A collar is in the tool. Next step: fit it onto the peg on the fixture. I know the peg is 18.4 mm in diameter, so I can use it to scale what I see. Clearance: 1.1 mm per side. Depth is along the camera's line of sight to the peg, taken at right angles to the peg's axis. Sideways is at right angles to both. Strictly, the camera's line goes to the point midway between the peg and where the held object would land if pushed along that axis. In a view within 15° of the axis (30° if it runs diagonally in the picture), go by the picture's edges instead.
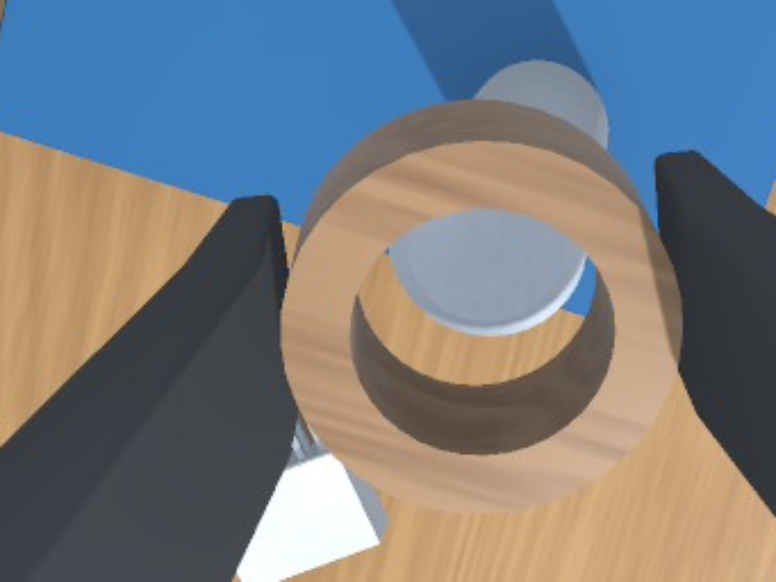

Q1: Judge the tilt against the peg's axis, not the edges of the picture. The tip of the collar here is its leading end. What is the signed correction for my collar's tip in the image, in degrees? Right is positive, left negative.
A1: 10°
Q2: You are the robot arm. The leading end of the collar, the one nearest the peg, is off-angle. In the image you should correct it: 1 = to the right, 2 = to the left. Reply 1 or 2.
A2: 1
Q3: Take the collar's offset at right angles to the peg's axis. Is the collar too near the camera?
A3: No
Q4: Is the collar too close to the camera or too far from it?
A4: Too far
